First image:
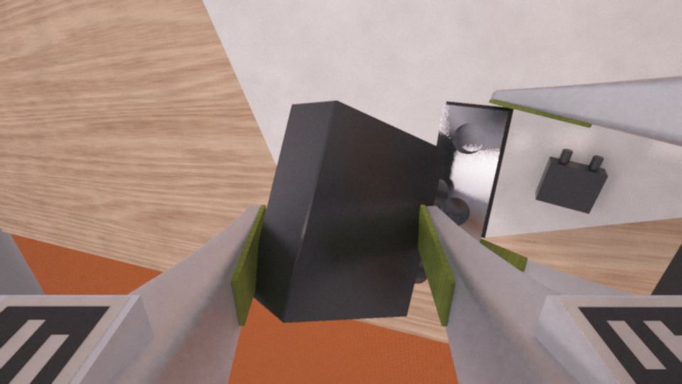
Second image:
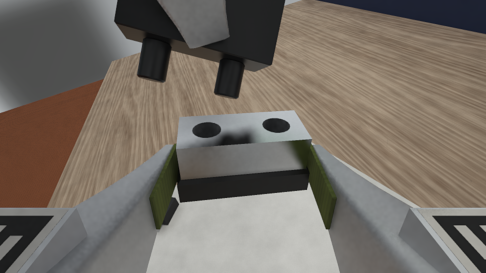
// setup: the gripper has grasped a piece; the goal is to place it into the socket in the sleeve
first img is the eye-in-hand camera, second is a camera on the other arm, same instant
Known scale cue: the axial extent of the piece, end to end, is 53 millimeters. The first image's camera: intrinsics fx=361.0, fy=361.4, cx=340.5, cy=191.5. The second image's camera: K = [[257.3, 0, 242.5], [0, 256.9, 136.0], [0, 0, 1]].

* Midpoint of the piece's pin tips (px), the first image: (428, 231)
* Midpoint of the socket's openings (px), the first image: (461, 176)
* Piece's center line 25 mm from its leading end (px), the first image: (373, 220)
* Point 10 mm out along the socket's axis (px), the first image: (457, 181)
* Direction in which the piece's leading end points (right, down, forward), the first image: [0.75, 0.19, 0.63]
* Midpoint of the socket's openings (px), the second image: (242, 127)
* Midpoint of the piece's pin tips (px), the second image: (189, 88)
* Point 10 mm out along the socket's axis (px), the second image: (242, 101)
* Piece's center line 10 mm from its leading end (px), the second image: (195, 58)
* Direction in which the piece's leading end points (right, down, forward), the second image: [-0.20, 0.98, 0.07]
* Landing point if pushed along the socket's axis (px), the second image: (193, 122)
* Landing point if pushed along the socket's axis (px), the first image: (435, 220)

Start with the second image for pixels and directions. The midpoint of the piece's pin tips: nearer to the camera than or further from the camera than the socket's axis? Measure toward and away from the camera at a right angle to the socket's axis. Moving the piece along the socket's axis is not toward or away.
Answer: Further

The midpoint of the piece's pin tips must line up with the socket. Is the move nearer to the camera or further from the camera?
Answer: Nearer

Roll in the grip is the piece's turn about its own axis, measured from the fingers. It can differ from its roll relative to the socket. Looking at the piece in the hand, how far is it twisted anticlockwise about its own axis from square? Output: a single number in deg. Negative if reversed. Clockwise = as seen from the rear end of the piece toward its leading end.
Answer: -20.6

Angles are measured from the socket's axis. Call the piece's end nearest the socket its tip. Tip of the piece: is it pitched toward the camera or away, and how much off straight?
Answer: Toward, 29.9°

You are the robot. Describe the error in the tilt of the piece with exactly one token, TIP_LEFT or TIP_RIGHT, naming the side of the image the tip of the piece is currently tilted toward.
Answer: TIP_LEFT

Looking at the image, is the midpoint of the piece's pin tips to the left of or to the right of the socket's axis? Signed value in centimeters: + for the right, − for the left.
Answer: -1.71

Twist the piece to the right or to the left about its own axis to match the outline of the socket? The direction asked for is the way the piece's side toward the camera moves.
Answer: Left

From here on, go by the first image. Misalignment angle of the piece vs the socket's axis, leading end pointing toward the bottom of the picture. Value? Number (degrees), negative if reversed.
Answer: 18.1

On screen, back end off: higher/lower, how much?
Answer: Higher, 18.1°
